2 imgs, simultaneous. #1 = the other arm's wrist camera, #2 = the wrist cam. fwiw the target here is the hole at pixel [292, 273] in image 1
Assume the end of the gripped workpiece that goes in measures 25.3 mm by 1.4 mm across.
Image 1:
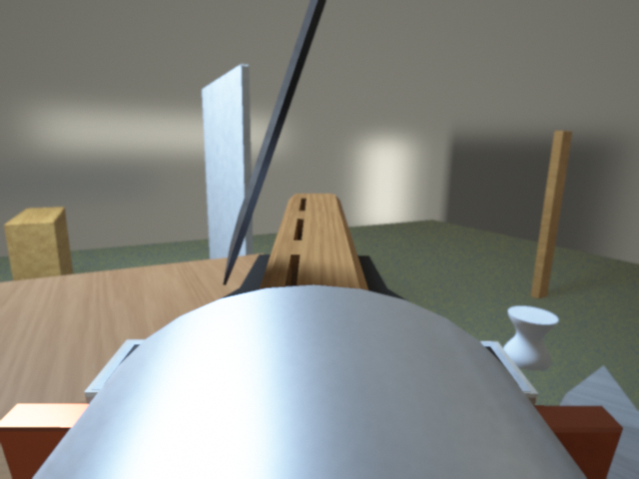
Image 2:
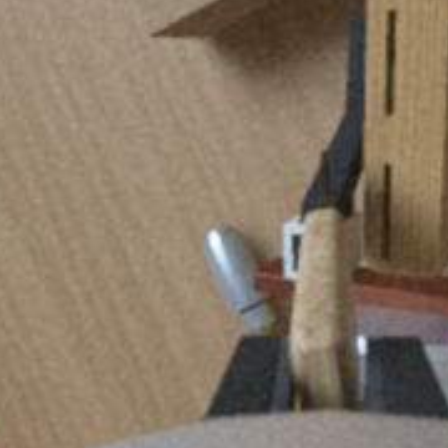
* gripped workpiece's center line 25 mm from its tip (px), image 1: [261, 163]
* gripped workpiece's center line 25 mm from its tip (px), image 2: [330, 216]
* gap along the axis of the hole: 0.9 mm
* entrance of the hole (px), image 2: [386, 212]
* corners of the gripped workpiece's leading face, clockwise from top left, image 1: [229, 245], [232, 246], [226, 284], [222, 284]
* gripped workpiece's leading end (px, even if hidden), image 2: [330, 193]

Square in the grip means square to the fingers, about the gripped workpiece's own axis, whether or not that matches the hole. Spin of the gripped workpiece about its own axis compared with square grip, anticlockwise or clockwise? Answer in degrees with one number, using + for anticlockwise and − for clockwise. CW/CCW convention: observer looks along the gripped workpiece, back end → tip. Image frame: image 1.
9

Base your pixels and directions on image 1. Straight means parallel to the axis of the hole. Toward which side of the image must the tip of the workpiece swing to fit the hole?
Right

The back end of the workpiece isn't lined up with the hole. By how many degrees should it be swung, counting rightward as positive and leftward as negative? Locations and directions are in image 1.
-20°

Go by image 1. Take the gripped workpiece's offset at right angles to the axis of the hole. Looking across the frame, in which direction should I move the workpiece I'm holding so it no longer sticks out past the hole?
To the right.

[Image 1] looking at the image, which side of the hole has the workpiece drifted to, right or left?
left
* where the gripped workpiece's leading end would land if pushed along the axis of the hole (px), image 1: [228, 266]
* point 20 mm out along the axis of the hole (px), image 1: [291, 186]

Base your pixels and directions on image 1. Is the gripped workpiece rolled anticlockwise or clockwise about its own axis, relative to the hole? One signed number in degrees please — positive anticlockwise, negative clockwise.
9

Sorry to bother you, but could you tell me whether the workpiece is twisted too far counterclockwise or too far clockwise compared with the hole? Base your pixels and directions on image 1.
Counterclockwise
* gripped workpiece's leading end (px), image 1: [228, 262]
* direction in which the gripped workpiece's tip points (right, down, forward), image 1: [-0.36, 0.89, 0.27]
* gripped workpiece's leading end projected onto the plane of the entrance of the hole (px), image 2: [331, 192]

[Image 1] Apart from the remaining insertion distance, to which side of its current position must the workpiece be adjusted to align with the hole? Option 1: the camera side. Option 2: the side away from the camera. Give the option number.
1

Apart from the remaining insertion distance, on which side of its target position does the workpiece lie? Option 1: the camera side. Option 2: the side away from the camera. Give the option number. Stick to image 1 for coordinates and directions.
2
